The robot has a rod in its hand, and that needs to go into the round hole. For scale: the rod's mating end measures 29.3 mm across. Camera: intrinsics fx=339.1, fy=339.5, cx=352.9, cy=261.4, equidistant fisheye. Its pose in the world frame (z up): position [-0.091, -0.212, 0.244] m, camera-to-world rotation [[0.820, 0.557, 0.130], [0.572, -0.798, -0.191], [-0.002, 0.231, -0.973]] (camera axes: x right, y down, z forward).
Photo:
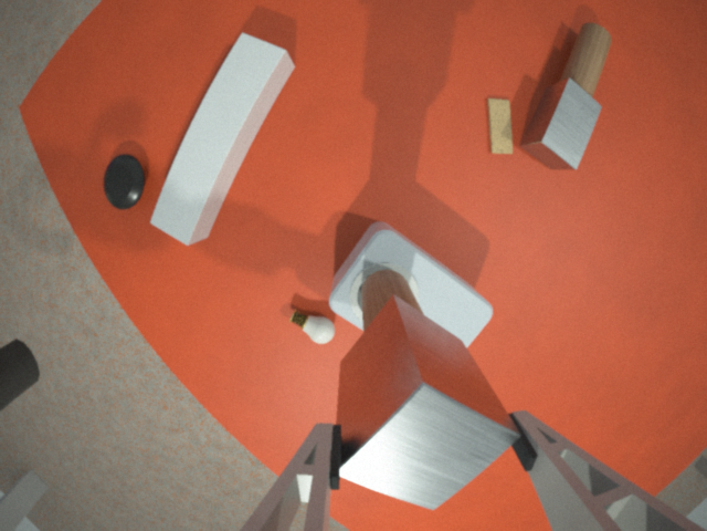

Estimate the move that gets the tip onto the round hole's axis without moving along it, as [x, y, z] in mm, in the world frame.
[2.9, -3.7, 0.0]
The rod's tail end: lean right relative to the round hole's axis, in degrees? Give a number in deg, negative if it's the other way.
0
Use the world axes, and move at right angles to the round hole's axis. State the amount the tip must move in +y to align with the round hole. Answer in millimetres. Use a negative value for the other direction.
-3.7
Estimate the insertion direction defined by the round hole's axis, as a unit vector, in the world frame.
[0.00, 0.00, -1.00]
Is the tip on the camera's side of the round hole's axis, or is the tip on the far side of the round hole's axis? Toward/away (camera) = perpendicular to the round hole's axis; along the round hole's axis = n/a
Camera's side
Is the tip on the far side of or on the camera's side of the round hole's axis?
Camera's side
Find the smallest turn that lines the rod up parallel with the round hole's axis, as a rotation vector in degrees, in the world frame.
[0, 0, 0]
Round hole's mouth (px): (384, 297)
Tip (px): (385, 293)
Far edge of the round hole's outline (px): (391, 321)
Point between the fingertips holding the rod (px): (426, 428)
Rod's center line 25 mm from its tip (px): (389, 308)
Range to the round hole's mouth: 21.1 cm
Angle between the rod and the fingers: 0°
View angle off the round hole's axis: 20°
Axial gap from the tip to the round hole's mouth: 6.7 mm
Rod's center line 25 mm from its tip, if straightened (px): (389, 308)
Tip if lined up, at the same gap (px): (385, 300)
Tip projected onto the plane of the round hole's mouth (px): (384, 289)
